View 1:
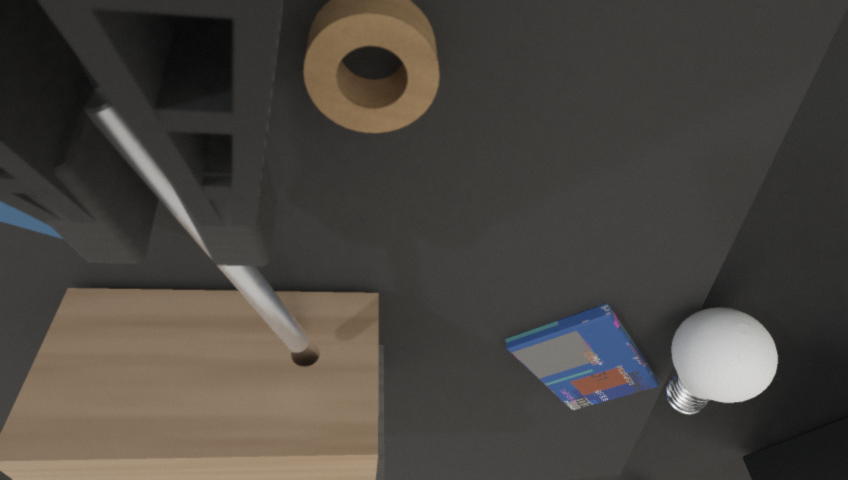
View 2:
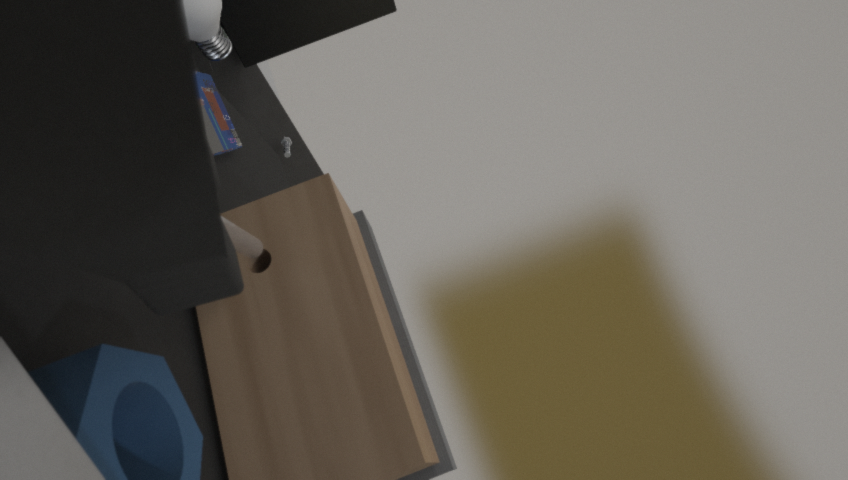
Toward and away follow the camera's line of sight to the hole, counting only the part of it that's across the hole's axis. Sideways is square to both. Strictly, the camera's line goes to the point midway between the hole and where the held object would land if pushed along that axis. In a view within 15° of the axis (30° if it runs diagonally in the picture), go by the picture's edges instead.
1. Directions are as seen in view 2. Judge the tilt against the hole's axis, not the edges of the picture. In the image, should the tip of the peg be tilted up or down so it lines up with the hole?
down
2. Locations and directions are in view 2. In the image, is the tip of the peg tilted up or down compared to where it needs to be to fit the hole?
up
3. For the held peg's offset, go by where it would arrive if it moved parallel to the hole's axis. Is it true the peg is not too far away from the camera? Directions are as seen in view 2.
Yes
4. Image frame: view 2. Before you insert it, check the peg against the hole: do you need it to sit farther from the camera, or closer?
Farther
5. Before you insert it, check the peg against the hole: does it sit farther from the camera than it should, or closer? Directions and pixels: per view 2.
Closer
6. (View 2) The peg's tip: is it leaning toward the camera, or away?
away
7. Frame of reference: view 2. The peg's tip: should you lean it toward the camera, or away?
toward
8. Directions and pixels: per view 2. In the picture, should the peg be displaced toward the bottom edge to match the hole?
Yes
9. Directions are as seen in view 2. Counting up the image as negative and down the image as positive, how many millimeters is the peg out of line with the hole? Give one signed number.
-1.4 mm
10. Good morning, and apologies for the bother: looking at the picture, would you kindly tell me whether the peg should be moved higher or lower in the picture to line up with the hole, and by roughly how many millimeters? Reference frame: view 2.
Lower, by 1.4 mm
